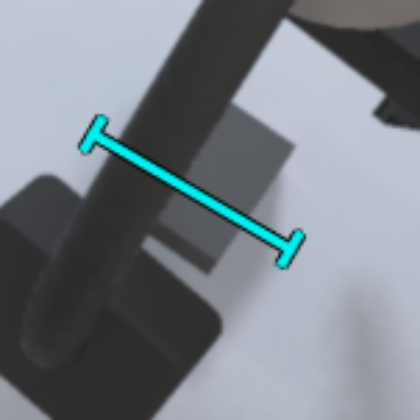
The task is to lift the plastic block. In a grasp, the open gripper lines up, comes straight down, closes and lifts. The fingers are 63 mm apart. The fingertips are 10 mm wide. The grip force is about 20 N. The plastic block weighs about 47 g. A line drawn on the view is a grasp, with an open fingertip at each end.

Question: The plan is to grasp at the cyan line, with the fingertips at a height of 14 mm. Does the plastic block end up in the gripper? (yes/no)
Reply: yes
